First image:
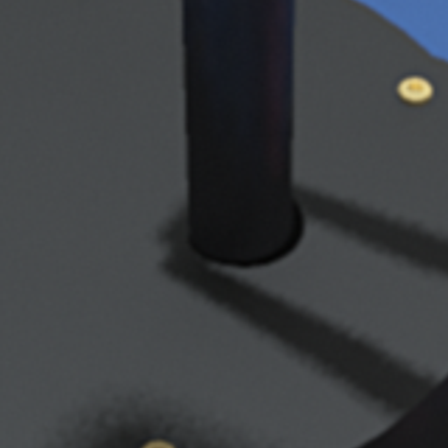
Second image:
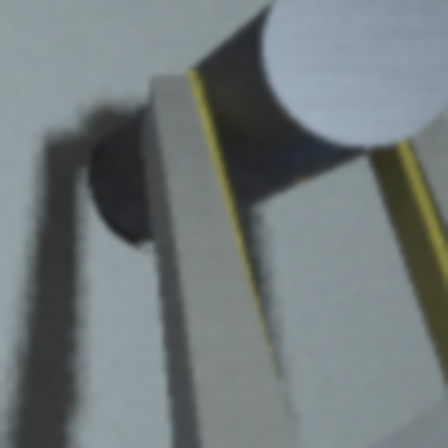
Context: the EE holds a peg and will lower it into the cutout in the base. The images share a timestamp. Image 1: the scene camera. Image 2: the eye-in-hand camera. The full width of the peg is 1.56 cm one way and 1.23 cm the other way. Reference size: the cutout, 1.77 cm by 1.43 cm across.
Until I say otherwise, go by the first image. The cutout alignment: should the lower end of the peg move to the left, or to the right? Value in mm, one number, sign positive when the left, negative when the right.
-0.8
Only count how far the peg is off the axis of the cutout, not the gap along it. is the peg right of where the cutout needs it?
no
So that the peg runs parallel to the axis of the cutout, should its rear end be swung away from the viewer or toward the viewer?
Toward
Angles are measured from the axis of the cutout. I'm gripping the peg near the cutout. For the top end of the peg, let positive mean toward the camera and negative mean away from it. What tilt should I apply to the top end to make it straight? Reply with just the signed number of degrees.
3
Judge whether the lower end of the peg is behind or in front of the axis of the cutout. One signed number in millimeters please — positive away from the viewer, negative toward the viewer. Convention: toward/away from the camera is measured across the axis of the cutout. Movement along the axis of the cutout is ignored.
-0.7
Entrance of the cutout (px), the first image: (243, 222)
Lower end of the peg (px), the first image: (238, 223)
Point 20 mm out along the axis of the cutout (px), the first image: (247, 122)
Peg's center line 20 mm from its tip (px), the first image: (237, 118)
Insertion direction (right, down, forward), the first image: [-0.08, 0.71, 0.70]
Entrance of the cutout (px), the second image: (164, 179)
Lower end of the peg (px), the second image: (157, 176)
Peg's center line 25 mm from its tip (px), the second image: (205, 146)
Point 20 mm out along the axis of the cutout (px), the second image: (198, 166)
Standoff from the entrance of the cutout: 0.5 mm
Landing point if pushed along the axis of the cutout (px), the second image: (156, 176)
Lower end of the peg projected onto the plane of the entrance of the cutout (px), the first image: (238, 225)
